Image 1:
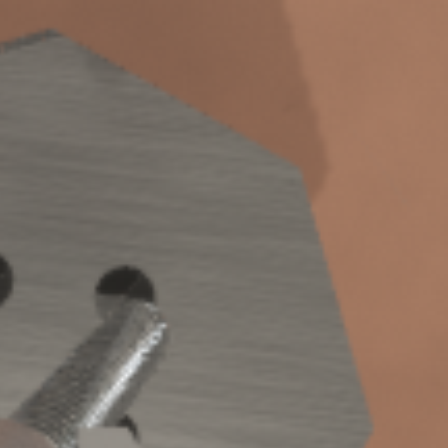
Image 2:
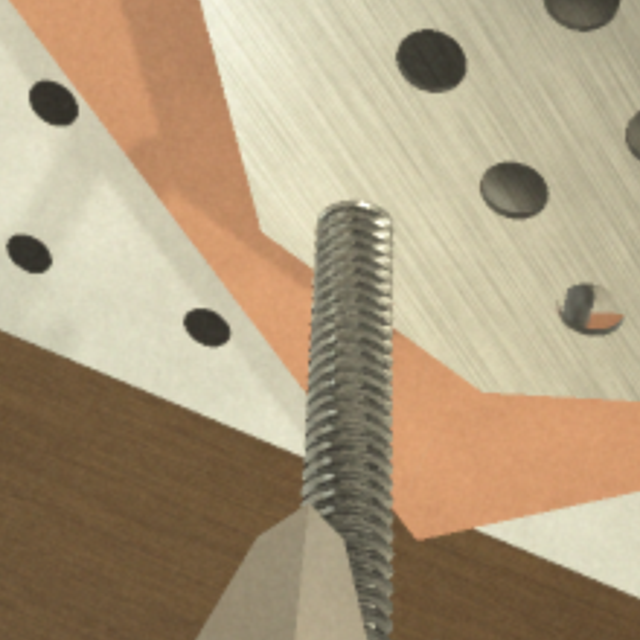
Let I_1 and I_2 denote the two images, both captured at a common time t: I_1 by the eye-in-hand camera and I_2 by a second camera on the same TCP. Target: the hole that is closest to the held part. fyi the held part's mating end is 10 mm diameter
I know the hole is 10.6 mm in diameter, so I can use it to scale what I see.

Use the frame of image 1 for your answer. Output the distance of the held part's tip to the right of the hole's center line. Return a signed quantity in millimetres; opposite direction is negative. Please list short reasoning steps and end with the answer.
Leading end at (138, 333), hole at (124, 297)
Gap along the axis ≈ 35.3 mm
Pushed straight in, it lands at (114, 276)
Its miss has a component of 10.4 px to the left
Scale that way ≈ 5.83 px/mm
Offset = 10.4 / 5.83 = 1.8 mm
So: -1.8
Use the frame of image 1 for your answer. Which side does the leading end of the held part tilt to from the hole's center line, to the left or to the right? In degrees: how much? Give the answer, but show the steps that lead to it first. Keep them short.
Leading end at (138, 333)
30 mm back along its center line: (79, 404)
If it were straight, that would be at (168, 403)
The difference has a component of 87.4 px to the left
At about 8.35 px/mm, that's 87.4 / 8.35 = 10.5 mm
Its tail end leans asin(10.5 / 30) = 20° that way, so its leading end points to the right
So: 20° right
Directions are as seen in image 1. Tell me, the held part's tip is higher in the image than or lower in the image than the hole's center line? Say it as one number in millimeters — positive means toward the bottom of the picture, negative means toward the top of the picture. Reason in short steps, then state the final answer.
Leading end at (138, 333), hole at (124, 297)
Gap along the axis ≈ 35.3 mm
Pushed straight in, it lands at (114, 276)
Its miss has a component of 20.3 px toward the top of the picture
Scale that way ≈ 5.84 px/mm
Offset = 20.3 / 5.84 = 3.5 mm
So: -3.5
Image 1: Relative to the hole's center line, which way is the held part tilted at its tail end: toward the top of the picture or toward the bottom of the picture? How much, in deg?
2° down
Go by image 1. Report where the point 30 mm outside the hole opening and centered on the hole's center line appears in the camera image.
(146, 347)
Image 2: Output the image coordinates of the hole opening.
(431, 61)
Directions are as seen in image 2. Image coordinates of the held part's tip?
(354, 222)
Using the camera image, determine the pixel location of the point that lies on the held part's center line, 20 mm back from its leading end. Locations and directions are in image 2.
(350, 359)
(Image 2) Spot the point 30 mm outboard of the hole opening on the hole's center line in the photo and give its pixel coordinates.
(377, 176)
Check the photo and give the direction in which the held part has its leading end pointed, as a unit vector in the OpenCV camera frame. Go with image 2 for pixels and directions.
[0.02, -0.73, 0.68]
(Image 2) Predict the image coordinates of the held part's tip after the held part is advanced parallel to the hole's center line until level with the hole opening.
(420, 81)
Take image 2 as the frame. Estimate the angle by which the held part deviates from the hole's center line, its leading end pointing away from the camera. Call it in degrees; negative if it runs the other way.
-9
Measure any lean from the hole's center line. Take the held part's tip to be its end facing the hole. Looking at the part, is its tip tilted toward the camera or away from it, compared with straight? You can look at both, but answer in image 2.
toward
